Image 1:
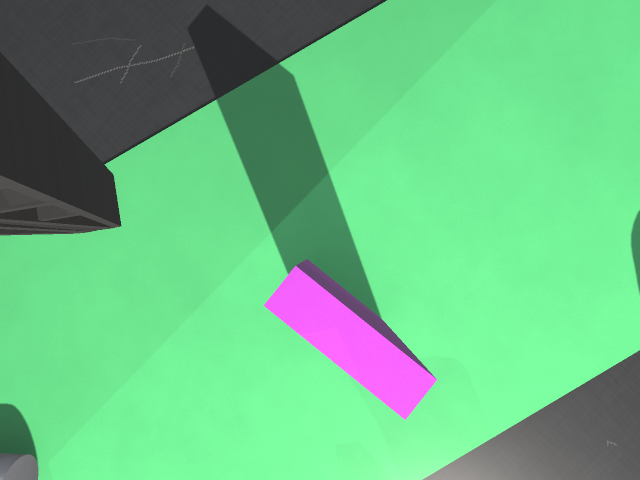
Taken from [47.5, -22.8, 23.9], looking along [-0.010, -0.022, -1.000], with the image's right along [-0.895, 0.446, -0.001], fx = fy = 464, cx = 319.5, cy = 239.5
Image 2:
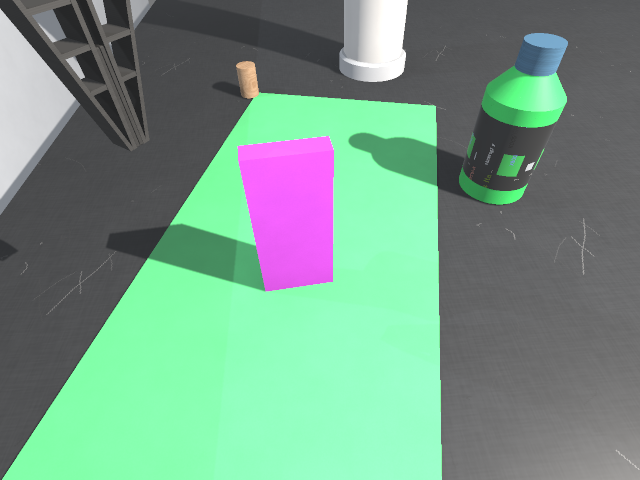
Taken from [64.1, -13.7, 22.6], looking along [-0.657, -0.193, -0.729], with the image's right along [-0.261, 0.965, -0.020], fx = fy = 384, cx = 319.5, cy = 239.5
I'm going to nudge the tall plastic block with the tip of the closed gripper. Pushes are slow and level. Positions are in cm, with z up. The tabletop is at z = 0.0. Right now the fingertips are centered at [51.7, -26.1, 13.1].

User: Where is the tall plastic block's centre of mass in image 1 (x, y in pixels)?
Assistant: [340, 314]
